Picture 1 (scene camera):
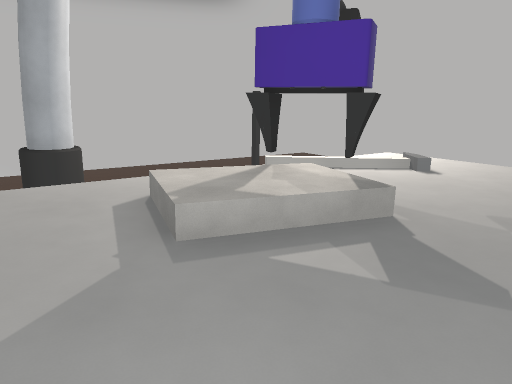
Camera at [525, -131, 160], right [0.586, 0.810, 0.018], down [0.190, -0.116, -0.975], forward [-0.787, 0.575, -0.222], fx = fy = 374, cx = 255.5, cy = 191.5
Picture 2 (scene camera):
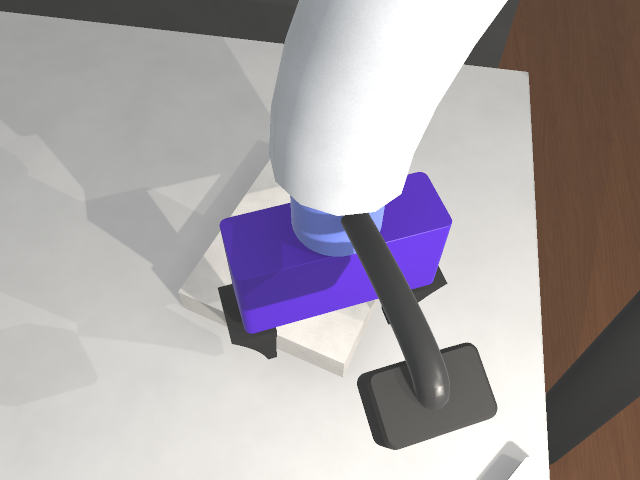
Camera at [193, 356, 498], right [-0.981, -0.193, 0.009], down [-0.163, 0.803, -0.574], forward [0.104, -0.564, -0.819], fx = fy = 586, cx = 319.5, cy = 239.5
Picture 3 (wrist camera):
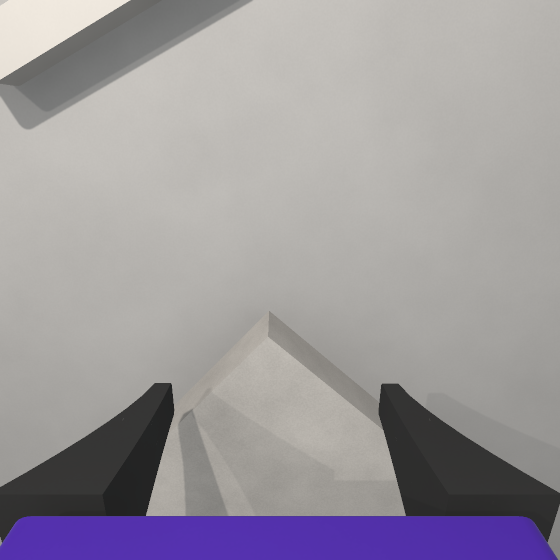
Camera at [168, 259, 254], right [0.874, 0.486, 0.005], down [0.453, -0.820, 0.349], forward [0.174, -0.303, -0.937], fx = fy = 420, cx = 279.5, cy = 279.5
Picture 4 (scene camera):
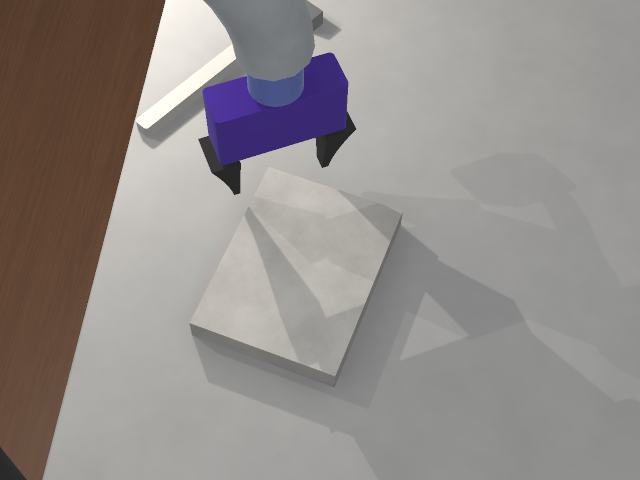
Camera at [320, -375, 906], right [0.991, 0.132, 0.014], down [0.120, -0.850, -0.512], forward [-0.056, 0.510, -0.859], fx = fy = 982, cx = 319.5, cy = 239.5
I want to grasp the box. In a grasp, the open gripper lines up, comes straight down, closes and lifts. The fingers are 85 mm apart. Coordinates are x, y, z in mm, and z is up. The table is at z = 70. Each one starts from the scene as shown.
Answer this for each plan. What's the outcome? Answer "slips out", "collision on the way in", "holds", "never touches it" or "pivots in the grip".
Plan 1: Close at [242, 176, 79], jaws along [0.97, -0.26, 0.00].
collision on the way in
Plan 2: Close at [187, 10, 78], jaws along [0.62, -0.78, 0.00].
slips out
